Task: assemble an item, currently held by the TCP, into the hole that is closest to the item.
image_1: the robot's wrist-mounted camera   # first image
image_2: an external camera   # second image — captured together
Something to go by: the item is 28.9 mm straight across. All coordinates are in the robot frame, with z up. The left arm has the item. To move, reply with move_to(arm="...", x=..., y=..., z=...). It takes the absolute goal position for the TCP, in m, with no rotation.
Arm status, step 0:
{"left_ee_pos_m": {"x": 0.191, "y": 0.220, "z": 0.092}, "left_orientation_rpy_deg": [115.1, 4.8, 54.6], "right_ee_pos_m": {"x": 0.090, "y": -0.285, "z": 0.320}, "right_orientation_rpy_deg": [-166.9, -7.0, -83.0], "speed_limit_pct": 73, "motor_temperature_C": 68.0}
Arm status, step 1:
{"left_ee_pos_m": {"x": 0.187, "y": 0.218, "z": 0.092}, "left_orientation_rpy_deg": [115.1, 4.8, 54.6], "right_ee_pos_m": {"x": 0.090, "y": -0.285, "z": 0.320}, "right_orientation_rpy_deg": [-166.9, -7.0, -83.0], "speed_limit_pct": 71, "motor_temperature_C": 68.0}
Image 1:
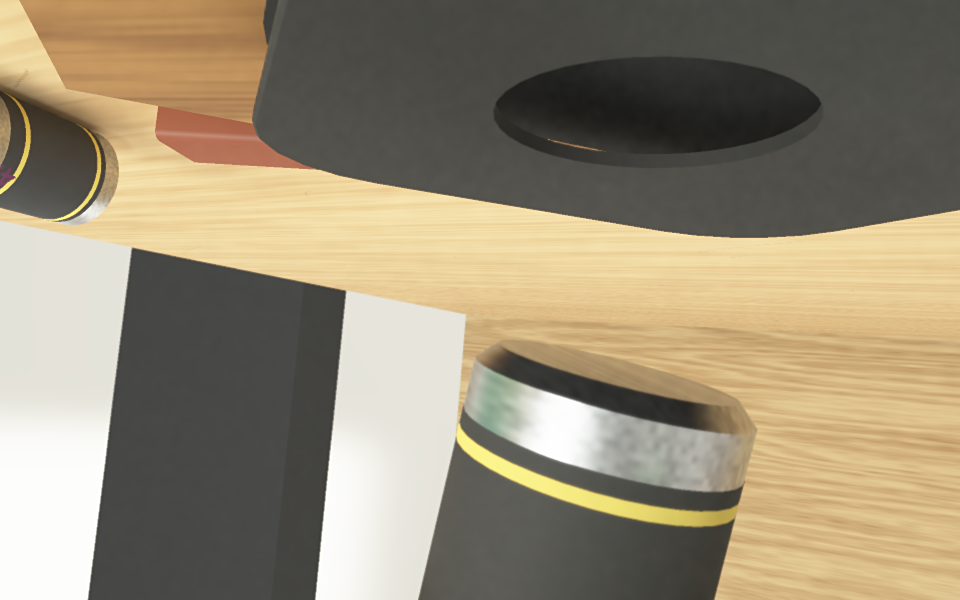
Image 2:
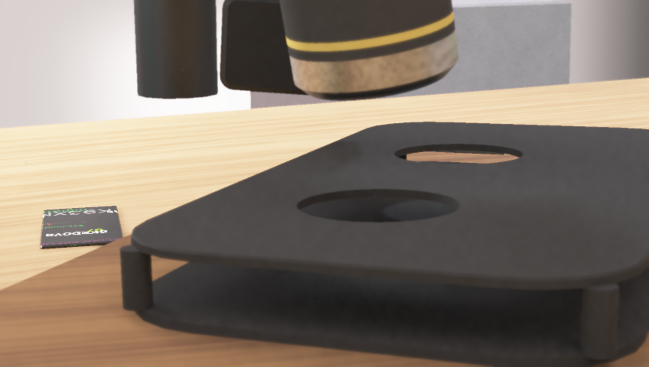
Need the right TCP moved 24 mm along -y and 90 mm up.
move_to(arm="right", x=0.090, y=-0.309, z=0.410)

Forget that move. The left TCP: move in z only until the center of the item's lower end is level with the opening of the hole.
move_to(arm="left", x=0.187, y=0.218, z=0.068)
